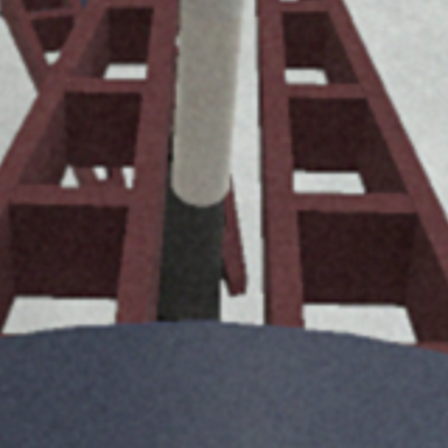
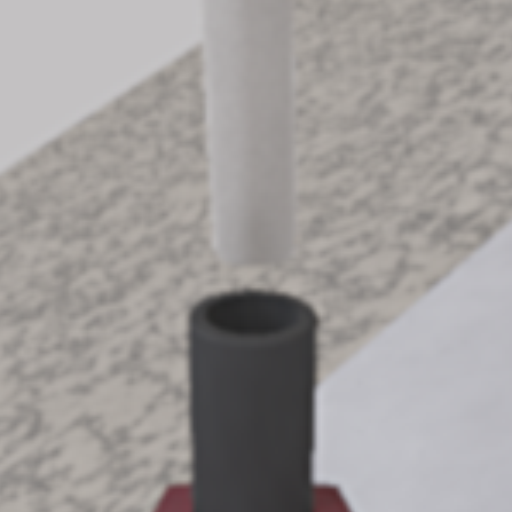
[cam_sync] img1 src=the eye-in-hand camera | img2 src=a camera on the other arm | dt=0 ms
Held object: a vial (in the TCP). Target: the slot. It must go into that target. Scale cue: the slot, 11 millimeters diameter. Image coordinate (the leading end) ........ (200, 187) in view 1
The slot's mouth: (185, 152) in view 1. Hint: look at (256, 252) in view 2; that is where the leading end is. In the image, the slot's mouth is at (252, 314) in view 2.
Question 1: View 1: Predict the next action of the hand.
Swing the vial's back end 2° to the left, pivoting on its leading end. Move the vial 2.8 mm to the left and 12.1 mm away from the viewer. Then push it straight in.
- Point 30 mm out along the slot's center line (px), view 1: (187, 14)
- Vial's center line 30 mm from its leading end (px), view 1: (210, 43)
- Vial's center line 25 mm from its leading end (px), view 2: (248, 36)
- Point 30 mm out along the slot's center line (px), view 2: (252, 40)
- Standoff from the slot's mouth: 2.3 mm
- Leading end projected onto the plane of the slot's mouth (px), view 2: (256, 271)
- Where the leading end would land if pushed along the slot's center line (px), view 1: (200, 198)
